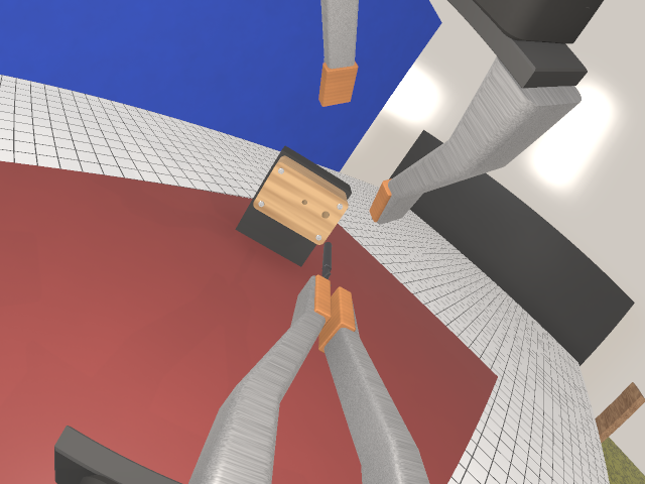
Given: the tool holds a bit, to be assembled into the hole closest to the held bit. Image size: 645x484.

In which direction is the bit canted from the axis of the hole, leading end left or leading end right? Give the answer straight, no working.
Right
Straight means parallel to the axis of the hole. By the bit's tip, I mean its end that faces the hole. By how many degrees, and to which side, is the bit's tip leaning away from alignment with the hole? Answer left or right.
2 degrees, right
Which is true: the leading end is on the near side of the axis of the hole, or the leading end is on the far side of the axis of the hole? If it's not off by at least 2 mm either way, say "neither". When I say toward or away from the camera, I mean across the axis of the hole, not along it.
Far side
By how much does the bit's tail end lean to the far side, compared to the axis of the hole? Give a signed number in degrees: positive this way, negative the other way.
-1
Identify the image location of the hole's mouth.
[325, 214]
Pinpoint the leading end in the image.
[327, 245]
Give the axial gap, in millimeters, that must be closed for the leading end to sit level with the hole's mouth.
43.9 mm
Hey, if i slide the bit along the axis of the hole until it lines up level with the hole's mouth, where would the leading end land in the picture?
[327, 220]
